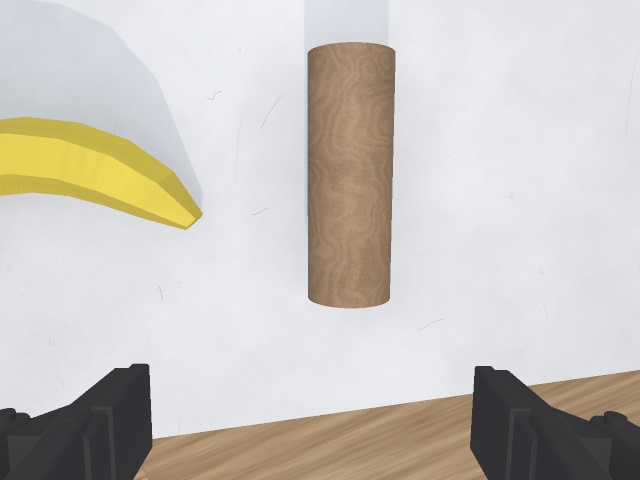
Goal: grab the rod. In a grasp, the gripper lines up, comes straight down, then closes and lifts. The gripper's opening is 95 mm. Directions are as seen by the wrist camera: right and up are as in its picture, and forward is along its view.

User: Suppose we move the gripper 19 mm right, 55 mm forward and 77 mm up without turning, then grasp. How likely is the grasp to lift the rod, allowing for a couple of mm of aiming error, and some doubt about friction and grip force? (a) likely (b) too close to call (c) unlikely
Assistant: c

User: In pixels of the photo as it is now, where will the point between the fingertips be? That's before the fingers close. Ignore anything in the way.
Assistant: (359, 174)

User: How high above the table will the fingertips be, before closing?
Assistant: 38 mm

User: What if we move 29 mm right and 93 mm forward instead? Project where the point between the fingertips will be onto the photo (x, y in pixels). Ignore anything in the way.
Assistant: (374, 340)

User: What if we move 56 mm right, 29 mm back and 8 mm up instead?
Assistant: (550, 416)
